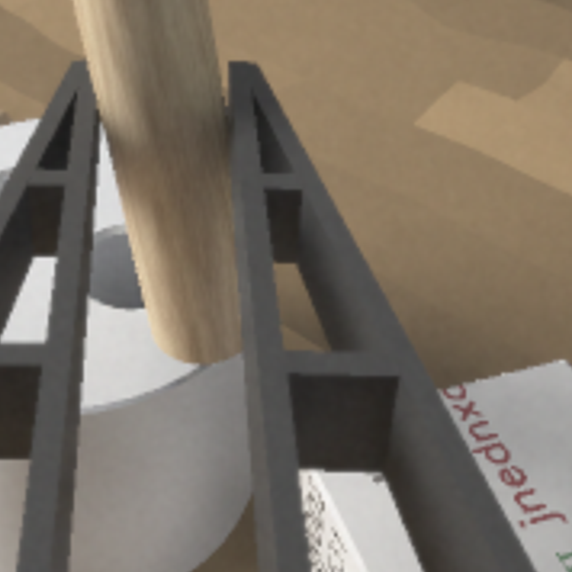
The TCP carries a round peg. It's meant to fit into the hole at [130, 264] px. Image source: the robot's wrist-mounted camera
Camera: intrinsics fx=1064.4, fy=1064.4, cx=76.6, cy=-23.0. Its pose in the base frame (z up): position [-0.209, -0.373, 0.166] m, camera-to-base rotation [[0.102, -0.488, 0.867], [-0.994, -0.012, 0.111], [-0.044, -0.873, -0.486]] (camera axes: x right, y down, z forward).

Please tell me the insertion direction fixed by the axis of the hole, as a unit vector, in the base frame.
[0.00, 0.00, -1.00]
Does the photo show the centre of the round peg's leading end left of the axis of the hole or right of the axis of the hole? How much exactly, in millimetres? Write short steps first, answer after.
Lower end at (206, 329), hole at (130, 264)
Gap along the axis ≈ 3.8 mm
Pushed straight in, it lands at (206, 348)
Its miss has a component of 75.2 px right
Scale that way ≈ 6.74 px/mm
Offset = 75.2 / 6.74 = 11.2 mm
=> Right, 11.2 mm
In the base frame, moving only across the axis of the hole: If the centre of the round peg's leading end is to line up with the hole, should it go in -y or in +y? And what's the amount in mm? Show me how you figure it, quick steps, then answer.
Move right ≈ -11.2 mm, along [0.03, -1.00, 0.00]
Move away from the camera ≈ 16.3 mm, along [1.00, 0.03, 0.00]
y: -11.2 × -1.0 + 16.3 × 0.03 = 11.7 mm
=> +y, 11.7 mm
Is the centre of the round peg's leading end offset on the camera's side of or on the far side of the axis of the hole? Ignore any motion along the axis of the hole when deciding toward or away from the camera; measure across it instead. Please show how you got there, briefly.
Lower end at (206, 329), hole at (130, 264)
Gap along the axis ≈ 3.8 mm
Pushed straight in, it lands at (206, 348)
Its miss has a component of 82.4 px towards the camera
Scale that way ≈ 5.07 px/mm
Offset = 82.4 / 5.07 = 16.3 mm
=> Camera's side
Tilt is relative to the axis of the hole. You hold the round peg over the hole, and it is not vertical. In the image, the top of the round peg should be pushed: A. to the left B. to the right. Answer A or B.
B
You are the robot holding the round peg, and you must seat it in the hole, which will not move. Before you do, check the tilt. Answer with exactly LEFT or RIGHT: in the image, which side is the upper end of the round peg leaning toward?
LEFT
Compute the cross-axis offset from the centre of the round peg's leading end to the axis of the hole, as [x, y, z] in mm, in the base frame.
[15.9, 11.7, 0.0]
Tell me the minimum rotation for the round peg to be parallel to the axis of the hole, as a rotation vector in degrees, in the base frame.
[9, 1, 0]
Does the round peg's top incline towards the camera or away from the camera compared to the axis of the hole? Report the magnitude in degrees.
Towards, 1°
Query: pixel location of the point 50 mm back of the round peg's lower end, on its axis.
(147, 33)
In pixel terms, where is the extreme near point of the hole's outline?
(129, 304)
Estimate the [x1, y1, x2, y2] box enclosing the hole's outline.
[78, 228, 183, 304]
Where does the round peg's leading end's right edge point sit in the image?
(247, 326)
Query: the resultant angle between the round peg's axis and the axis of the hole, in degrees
9°
